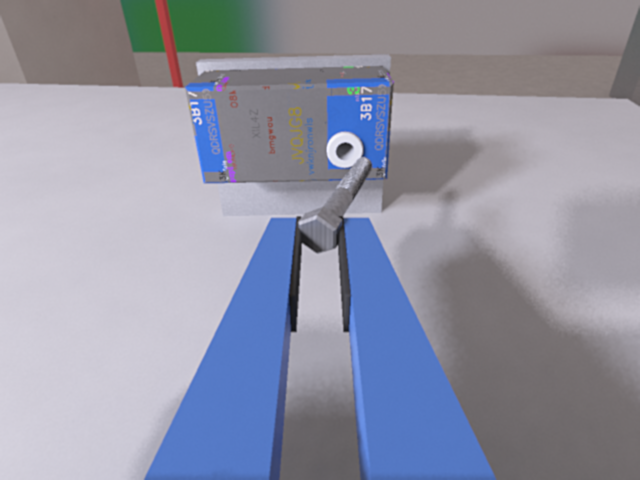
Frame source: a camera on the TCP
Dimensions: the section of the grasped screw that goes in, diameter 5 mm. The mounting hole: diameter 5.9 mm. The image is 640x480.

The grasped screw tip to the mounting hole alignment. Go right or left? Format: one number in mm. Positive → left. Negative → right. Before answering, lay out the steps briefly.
Leading end at [363, 165], mounting hole at [345, 151]
Gap along the axis ≈ 18.2 mm
Pushed straight in, it lands at [358, 142]
Its miss has a component of 14.7 px right
Scale that way ≈ 3.3 px/mm
Offset = 14.7 / 3.3 = 4.5 mm
Answer: 4.5
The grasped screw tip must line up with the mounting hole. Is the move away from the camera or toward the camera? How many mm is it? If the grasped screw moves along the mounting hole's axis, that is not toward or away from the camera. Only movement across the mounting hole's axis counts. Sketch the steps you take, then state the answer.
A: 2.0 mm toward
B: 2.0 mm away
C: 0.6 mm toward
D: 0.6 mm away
Leading end at [363, 165], mounting hole at [345, 151]
Gap along the axis ≈ 18.2 mm
Pushed straight in, it lands at [358, 142]
Its miss has a component of 6.2 px toward the camera
Scale that way ≈ 3.14 px/mm
Offset = 6.2 / 3.14 = 2.0 mm
Answer: B
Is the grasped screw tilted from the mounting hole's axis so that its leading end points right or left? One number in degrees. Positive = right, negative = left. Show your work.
Leading end at [363, 165]
30 mm back along its center line: [328, 219]
If it were straight, that would be at [376, 222]
The difference has a component of 47.4 px left
At about 4.86 px/mm, that's 47.4 / 4.86 = 9.8 mm
Its back end leans asin(9.8 / 30) = 19° that way, so its leading end points right
Answer: 19
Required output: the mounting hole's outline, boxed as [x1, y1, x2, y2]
[335, 142, 354, 160]
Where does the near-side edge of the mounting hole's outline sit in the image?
[343, 142]
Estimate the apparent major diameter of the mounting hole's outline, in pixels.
19 px
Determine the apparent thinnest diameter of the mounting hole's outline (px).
18 px
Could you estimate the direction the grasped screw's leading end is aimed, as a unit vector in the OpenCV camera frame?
[0.33, -0.51, 0.79]
